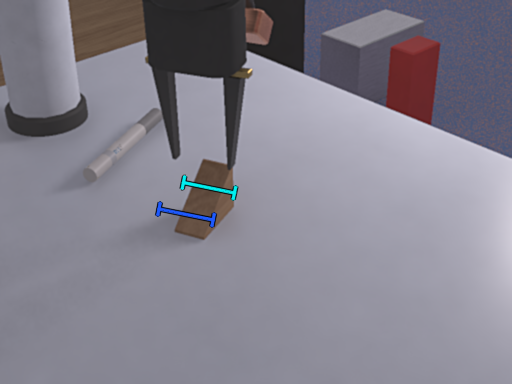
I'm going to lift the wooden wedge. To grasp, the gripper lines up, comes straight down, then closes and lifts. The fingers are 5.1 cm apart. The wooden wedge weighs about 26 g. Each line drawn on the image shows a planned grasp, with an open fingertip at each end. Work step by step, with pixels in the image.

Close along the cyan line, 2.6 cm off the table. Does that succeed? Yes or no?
Open fingertips: [183, 182] and [234, 192]
Way in: clear.
The fingers overlap it by 1.3 cm from their tips.
Width at the pads: 2.9 cm
Once gripped, the pads press on it head-on.
Weight: about 26 g
Center of mass: [208, 200], 0.5 cm horizontally from the middle of where it's gripped
The pads can hold that.
Answer: Yes
